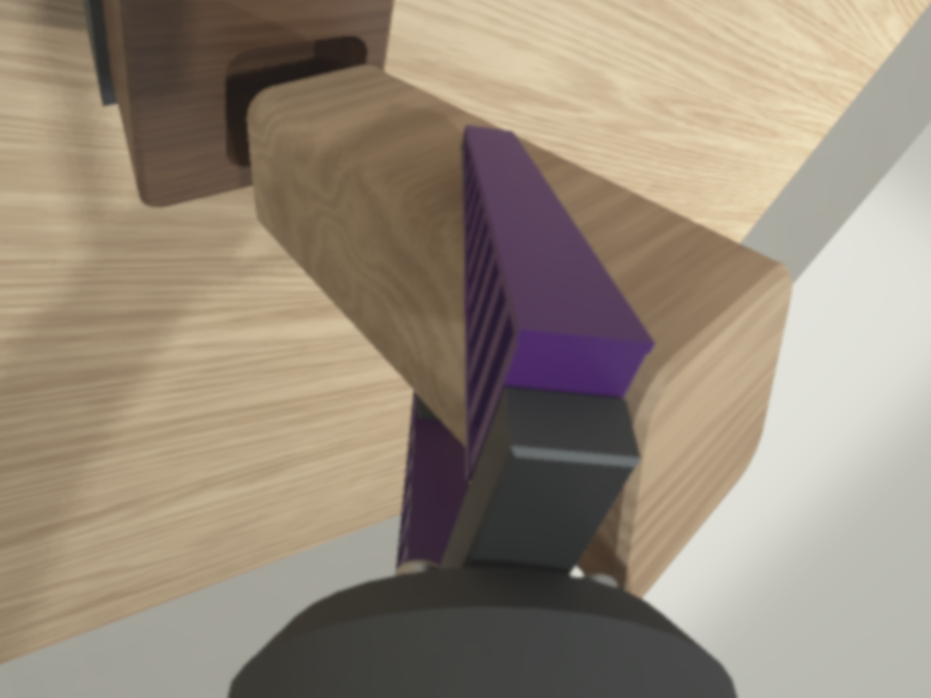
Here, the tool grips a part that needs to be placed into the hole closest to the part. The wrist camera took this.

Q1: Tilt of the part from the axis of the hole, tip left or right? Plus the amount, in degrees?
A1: 14° left
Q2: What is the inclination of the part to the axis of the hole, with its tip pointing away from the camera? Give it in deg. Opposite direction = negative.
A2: 11
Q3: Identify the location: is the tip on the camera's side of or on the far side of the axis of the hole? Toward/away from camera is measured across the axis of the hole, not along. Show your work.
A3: Tip at (320, 143), hole at (298, 102)
Gap along the axis ≈ 17.4 mm
Pushed straight in, it lands at (299, 107)
Its miss has a component of 5.7 px away from the camera
Scale that way ≈ 2.51 px/mm
Offset = 5.7 / 2.51 = 2.3 mm
=> far side
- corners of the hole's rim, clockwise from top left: (224, 51), (370, 32), (356, 142), (225, 172)
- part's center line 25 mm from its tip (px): (369, 179)
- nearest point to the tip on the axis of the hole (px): (319, 138)
